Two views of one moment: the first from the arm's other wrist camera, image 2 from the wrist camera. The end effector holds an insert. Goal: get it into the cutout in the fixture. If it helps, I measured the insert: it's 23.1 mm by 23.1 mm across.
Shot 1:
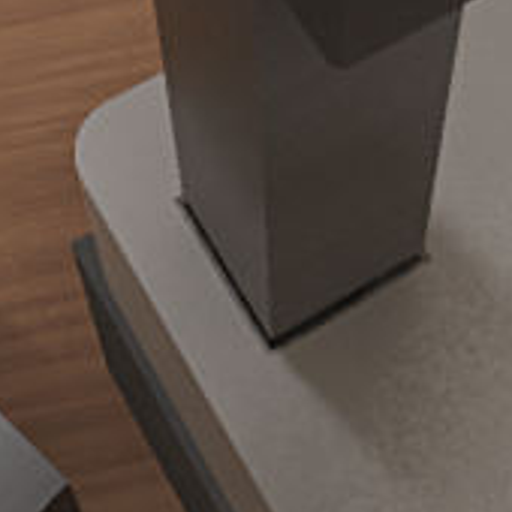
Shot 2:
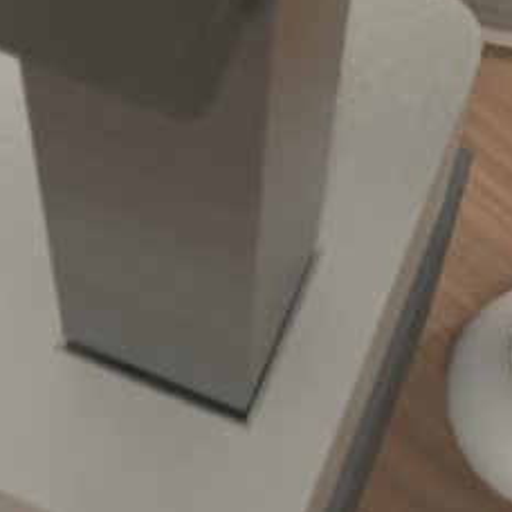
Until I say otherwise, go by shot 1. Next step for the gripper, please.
It's lined up and straight, so push it straight in.
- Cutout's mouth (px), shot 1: (301, 229)
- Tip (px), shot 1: (301, 220)
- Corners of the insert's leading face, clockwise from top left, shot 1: (181, 192), (330, 110), (423, 248), (271, 339)
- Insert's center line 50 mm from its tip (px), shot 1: (301, 38)
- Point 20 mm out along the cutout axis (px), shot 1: (302, 167)
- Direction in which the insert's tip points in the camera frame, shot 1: [0.00, 0.56, 0.83]
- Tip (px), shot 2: (192, 286)
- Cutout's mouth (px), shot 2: (192, 295)
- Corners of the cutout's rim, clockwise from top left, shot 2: (143, 180), (317, 248), (245, 421), (63, 345)
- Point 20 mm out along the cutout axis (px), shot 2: (192, 226)
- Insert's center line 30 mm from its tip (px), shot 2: (192, 176)
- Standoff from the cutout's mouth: 3.0 mm
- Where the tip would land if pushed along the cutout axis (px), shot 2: (192, 296)
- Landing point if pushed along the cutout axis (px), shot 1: (301, 229)
